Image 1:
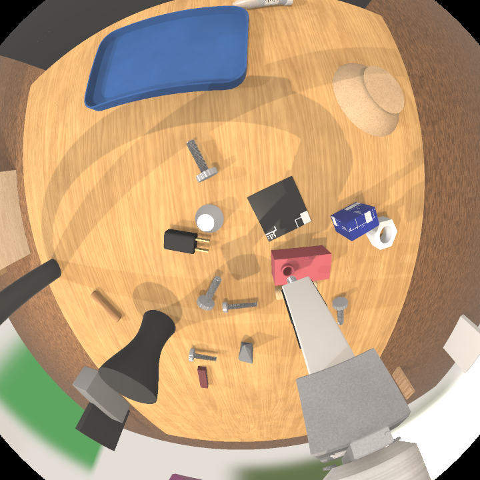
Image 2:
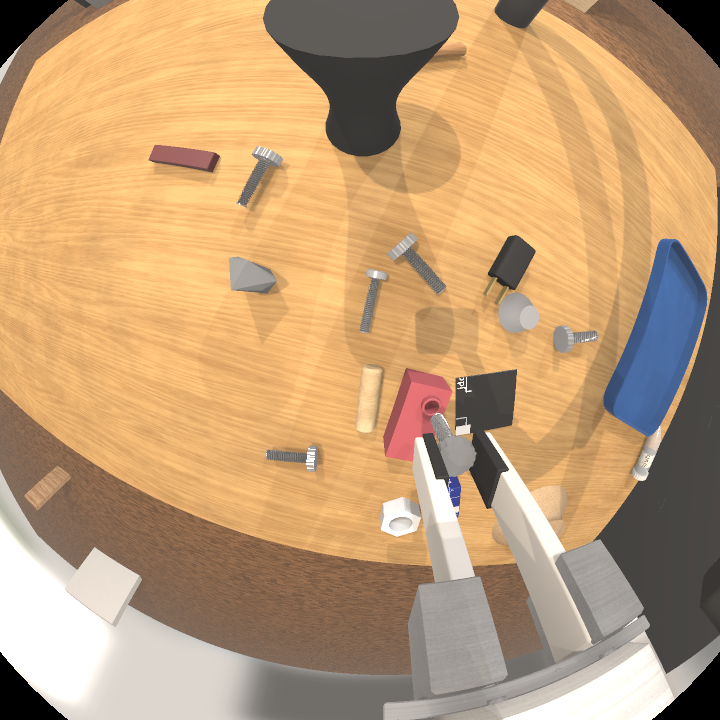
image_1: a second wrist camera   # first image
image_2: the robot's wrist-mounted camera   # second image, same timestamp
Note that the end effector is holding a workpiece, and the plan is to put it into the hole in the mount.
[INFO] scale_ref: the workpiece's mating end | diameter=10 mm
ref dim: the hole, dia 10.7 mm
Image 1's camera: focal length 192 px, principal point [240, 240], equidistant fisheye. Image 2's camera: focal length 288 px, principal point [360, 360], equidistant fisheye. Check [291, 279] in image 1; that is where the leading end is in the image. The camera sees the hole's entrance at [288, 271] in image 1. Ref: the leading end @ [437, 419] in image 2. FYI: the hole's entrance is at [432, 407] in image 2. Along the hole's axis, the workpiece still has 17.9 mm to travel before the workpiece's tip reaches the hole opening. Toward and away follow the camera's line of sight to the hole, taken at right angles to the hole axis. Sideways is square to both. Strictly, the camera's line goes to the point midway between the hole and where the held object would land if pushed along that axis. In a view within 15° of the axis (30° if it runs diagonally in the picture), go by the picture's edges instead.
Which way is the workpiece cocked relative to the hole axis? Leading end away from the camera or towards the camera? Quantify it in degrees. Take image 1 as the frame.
Unclear from this view: probably between 28° towards and 6° away. I'd look again from closer, or from another side.
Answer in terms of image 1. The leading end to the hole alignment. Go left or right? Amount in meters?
Right, 0.0003 m
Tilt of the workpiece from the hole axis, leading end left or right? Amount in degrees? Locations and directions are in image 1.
Unclear from this view: somewhere between 19° left and 16° right. I'd look again from closer, or from another side.
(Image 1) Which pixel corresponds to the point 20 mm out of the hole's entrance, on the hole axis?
[292, 280]
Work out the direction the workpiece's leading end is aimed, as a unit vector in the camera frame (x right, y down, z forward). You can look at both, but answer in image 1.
[0.02, -0.30, 0.95]
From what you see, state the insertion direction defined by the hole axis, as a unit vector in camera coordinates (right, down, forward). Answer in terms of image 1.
[0.02, -0.30, 0.95]
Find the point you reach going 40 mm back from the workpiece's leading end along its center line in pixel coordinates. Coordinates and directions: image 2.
[452, 453]
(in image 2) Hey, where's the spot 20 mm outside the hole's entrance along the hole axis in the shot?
[438, 421]
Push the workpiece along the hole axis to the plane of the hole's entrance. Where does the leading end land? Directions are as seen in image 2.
[432, 407]
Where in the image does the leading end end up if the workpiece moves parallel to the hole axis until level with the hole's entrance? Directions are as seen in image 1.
[287, 271]
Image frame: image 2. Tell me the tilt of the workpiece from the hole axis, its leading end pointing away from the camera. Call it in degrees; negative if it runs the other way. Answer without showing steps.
0
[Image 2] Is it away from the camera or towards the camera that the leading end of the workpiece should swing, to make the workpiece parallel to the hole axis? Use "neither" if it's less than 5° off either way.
neither
